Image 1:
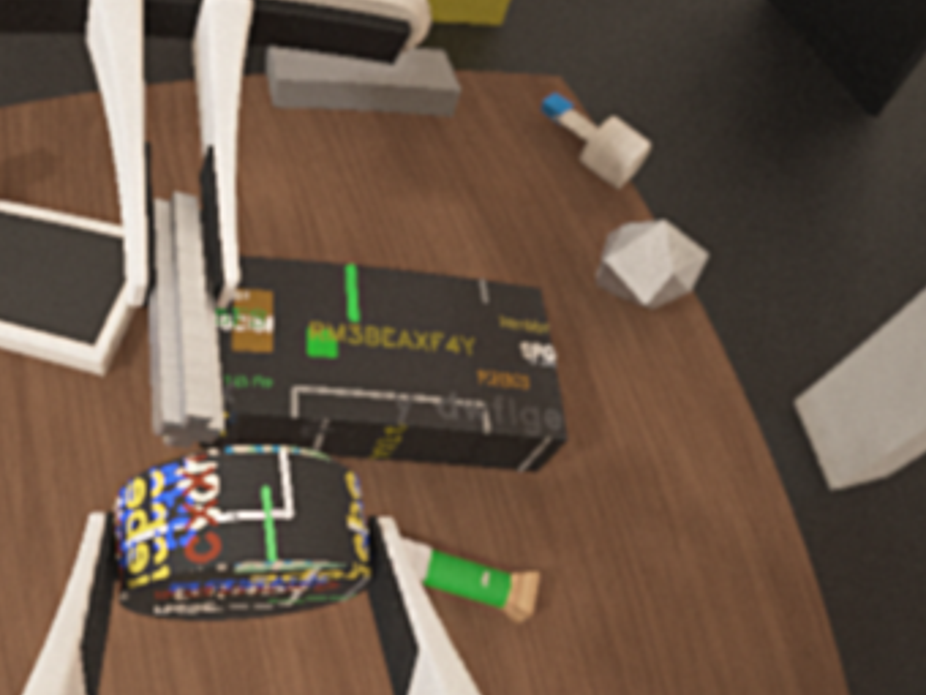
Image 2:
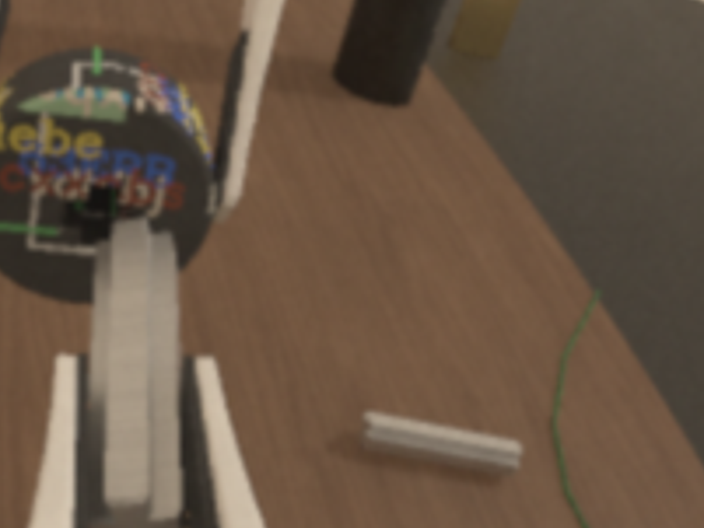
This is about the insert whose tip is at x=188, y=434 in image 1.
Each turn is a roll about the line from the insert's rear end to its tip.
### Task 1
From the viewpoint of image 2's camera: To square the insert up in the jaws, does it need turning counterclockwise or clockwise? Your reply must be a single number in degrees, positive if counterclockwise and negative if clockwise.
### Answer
-13
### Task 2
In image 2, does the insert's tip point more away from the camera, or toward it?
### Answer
Away
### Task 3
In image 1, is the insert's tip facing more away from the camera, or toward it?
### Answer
Toward
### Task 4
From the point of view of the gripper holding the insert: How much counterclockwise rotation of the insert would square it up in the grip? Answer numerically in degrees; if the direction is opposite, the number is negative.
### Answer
-13
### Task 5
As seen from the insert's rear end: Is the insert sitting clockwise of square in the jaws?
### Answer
No
